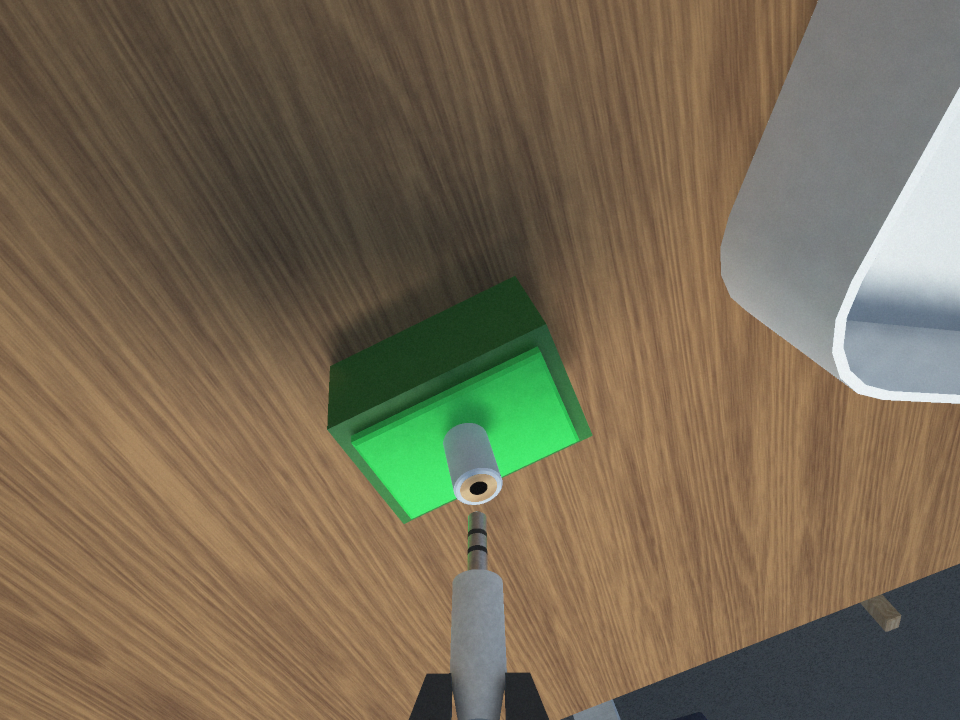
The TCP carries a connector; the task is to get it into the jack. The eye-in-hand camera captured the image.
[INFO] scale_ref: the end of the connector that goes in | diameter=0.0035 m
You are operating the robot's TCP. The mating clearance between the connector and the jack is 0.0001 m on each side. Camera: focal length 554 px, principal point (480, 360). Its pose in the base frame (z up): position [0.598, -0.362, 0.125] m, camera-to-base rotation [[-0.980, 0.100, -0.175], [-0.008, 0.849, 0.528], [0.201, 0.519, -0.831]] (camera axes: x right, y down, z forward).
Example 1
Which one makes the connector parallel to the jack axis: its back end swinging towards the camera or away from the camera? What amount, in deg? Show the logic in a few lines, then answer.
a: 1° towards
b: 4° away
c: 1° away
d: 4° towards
If it were straight, the connector would be seen about 49° from end-on
It's seen about 53° from end-on
Its back end leans 53 - 49 = 4° away from the camera, so its tip points towards the camera
Final answer: d
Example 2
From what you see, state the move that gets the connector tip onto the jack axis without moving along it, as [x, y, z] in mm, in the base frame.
[-1.9, 1.0, 0.0]
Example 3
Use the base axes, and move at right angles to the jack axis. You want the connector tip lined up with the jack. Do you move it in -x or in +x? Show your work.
Move right ≈ 1.7 mm, along [-0.98, -0.19, 0.00]
Move away from the camera ≈ 1.3 mm, along [-0.19, 0.98, 0.00]
x: 1.7 × -0.98 + 1.3 × -0.19 = -1.9 mm
Final answer: -x
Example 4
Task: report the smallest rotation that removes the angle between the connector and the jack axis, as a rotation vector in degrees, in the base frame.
[5, -11, 0]
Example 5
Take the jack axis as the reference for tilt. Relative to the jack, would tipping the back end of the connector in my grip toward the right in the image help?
Yes
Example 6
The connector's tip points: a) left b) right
b
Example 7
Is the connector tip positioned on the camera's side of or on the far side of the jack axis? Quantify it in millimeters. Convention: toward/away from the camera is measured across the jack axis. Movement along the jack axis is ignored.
1.3 mm to the camera's side
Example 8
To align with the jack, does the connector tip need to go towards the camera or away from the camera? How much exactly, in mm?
1.3 mm away
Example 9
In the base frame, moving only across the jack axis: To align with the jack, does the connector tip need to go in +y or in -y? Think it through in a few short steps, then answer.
Move right ≈ 1.7 mm, along [-0.98, -0.19, 0.00]
Move away from the camera ≈ 1.3 mm, along [-0.19, 0.98, 0.00]
y: 1.7 × -0.19 + 1.3 × 0.98 = 1.0 mm
Final answer: +y
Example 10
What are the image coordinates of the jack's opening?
(478, 488)
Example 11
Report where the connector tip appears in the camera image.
(477, 515)
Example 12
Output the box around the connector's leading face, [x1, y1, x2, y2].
[470, 511, 483, 519]
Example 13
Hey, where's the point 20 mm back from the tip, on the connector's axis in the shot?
(477, 617)
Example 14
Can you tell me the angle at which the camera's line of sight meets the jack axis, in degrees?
46
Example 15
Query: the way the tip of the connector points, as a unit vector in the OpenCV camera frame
[-0.01, -0.61, 0.80]
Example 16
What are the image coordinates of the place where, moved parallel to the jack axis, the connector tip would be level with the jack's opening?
(469, 485)
